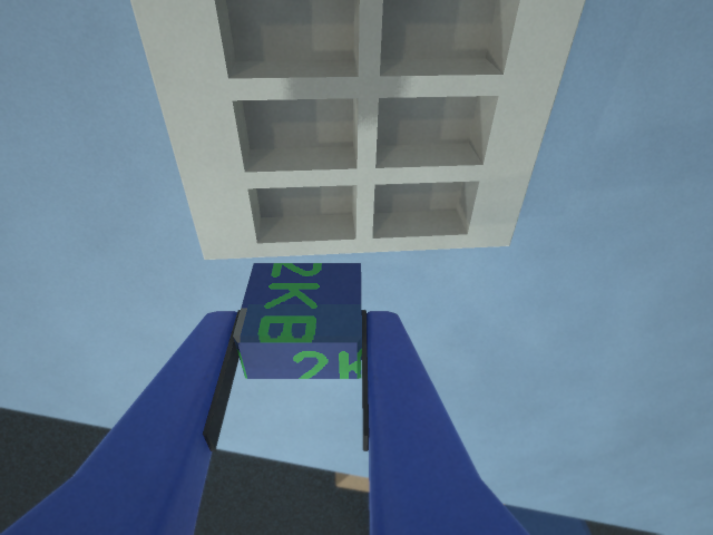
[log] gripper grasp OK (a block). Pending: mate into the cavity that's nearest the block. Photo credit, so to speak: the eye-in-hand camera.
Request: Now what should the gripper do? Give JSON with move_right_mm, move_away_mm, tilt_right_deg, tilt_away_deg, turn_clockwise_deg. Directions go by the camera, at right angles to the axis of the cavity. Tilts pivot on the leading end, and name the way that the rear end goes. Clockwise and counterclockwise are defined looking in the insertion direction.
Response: {"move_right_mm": -1.1, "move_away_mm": -0.7, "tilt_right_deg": 5, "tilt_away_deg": 0, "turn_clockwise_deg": 1}

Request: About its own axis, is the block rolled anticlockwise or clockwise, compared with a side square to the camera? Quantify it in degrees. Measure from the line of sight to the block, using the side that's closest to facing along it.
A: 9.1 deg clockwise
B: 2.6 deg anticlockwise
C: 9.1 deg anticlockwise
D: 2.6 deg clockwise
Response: C
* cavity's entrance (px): (305, 215)
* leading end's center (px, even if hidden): (309, 282)
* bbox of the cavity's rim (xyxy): [247, 185, 356, 243]
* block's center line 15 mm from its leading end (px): (303, 334)
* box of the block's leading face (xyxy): [258, 263, 357, 299]
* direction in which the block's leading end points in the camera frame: [0.00, -0.65, 0.76]
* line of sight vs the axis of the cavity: 33.8 deg
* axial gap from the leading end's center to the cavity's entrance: 25.1 mm
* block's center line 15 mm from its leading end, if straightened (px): (310, 334)
